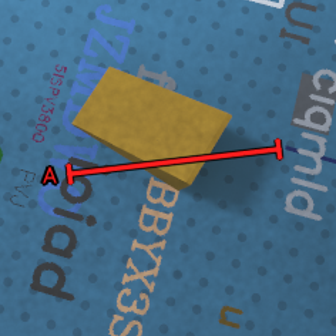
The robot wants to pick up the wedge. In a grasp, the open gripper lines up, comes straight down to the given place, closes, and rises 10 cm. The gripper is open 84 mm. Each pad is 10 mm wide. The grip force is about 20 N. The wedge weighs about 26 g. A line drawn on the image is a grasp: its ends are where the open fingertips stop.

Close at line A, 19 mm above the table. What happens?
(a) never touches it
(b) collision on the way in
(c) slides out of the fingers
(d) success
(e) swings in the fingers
c
